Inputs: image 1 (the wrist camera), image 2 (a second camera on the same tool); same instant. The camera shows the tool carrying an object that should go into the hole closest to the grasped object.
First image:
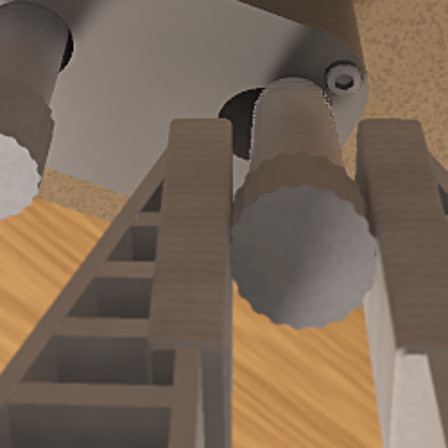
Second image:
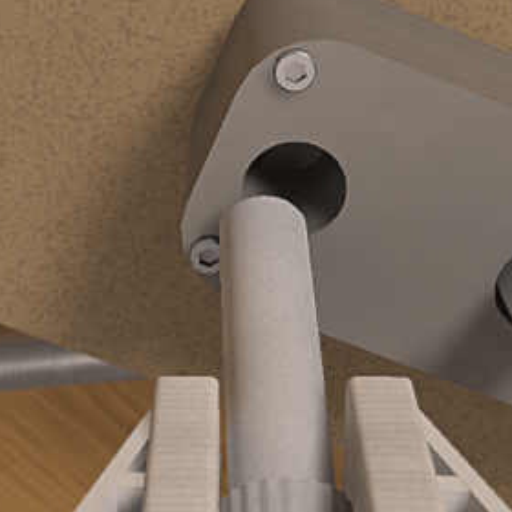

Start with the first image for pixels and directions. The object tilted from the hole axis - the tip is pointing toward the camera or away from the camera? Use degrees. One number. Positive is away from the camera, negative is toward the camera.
+22
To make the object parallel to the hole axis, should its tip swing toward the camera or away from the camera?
Toward
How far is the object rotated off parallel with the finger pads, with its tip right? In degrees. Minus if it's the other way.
+2
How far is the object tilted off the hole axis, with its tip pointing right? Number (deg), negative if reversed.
+1
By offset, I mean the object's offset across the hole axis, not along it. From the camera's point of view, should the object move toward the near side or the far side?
Toward the far side.
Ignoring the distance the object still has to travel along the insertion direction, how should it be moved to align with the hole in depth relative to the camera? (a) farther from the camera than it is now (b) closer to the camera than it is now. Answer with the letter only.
a
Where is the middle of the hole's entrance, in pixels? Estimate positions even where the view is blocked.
(263, 126)
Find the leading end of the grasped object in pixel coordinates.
(293, 114)
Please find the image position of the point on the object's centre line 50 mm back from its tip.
(301, 250)
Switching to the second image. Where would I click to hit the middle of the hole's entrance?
(294, 190)
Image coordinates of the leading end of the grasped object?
(261, 222)
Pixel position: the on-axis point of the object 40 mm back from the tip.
(282, 500)
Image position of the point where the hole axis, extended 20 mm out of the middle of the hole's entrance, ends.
(303, 259)
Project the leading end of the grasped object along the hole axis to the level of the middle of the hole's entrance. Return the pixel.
(261, 216)
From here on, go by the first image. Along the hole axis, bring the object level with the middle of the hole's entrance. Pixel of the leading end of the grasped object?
(292, 105)
